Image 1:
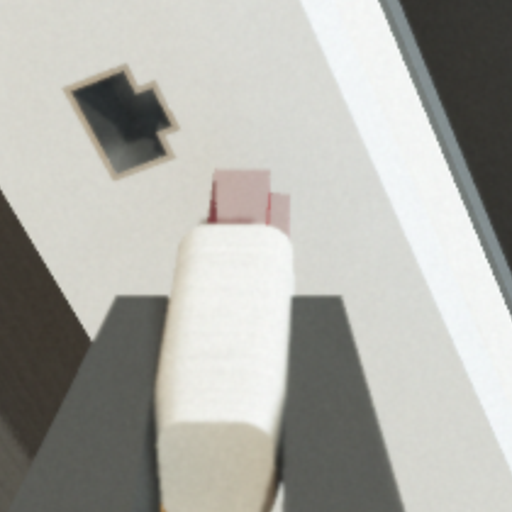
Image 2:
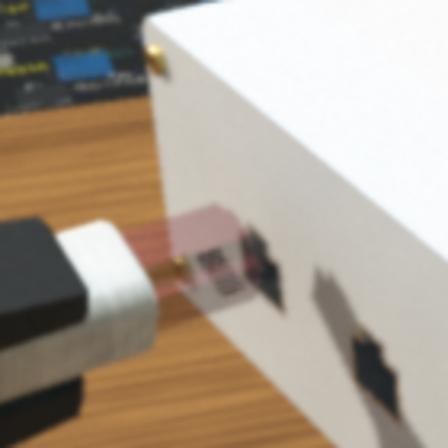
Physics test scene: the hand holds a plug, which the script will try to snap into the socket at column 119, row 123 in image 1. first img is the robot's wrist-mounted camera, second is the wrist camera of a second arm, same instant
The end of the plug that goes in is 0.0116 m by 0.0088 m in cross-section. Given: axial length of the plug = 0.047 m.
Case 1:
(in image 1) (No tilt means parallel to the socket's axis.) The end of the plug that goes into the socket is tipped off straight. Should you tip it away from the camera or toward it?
away
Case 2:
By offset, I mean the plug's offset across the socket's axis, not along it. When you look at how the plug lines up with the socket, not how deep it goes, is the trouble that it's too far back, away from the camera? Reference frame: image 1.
Yes
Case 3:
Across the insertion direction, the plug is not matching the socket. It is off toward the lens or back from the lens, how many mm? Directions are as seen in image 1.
Back from the lens, 3.6 mm.
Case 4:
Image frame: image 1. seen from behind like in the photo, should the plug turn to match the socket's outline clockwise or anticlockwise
anticlockwise
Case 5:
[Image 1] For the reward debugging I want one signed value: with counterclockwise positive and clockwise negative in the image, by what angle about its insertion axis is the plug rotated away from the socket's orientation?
-22.7°
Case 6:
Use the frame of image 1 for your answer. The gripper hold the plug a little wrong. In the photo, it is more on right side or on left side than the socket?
Right side
